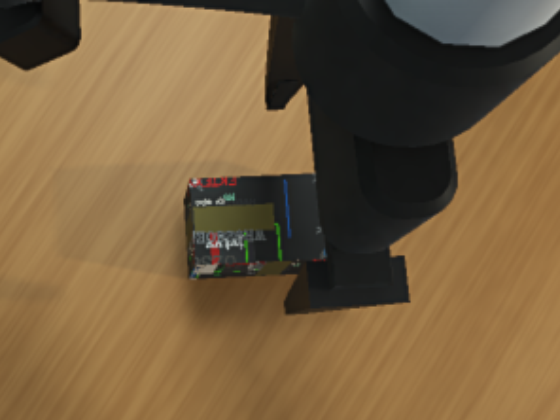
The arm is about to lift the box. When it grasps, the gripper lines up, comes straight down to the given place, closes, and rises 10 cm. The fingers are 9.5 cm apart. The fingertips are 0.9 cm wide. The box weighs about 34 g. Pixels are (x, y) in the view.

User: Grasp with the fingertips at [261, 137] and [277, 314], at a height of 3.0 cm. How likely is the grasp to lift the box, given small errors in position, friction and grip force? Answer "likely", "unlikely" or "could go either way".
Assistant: likely
